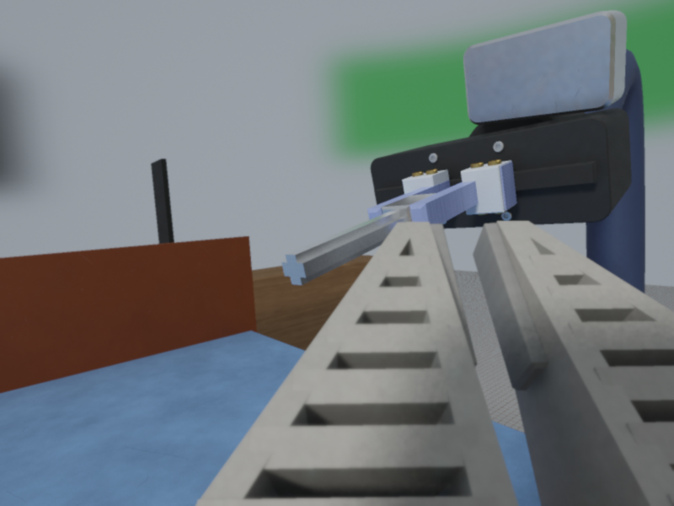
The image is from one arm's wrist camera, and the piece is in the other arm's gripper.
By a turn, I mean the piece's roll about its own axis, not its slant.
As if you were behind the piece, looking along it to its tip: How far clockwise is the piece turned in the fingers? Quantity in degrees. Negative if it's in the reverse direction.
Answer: -1.0
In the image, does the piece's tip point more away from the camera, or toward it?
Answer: toward
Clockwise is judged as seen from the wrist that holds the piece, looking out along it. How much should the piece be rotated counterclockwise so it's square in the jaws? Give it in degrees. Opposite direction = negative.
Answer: -1.0
